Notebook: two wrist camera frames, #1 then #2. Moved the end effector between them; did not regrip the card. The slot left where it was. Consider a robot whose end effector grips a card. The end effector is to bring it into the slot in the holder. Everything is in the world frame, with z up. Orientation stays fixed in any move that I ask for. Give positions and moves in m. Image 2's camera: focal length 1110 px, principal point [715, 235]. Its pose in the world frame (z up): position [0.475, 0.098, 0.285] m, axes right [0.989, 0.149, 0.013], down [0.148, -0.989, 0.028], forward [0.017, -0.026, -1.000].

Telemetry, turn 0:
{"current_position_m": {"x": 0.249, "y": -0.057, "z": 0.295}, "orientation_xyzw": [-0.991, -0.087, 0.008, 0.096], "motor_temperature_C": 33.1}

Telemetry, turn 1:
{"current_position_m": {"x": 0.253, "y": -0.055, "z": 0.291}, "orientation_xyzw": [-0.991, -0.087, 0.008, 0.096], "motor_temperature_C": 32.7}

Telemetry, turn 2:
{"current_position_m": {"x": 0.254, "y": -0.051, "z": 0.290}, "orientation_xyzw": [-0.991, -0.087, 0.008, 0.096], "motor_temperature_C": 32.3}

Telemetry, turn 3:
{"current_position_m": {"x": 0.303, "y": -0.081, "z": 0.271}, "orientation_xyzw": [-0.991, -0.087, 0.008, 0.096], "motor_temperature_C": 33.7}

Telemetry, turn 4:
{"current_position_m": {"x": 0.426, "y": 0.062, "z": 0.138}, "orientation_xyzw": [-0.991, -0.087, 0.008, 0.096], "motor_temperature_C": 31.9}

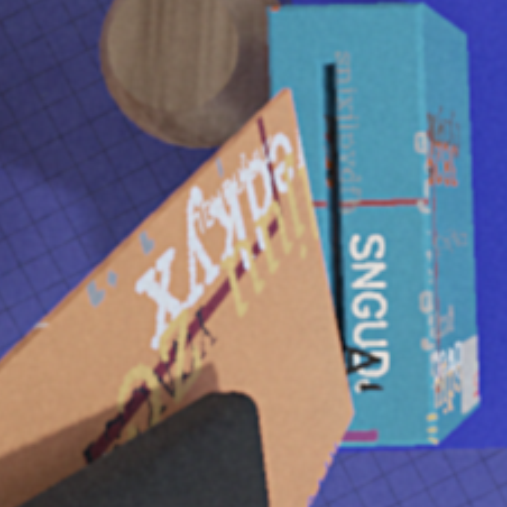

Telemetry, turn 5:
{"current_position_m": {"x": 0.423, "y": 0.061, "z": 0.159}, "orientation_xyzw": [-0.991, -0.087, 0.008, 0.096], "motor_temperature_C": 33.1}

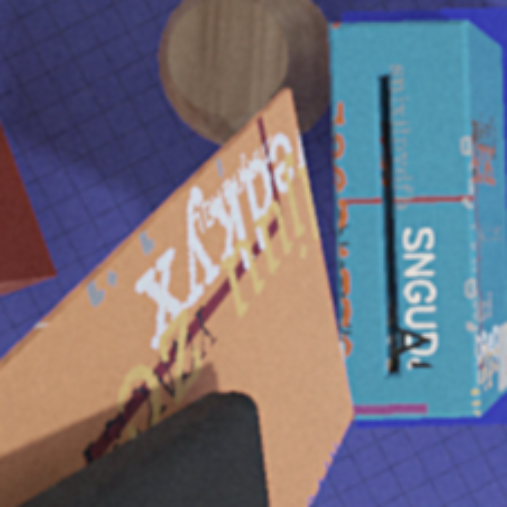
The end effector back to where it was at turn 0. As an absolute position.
{"x": 0.249, "y": -0.057, "z": 0.295}
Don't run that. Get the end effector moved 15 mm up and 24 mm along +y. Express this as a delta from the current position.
{"x": 0.000, "y": 0.024, "z": 0.015}
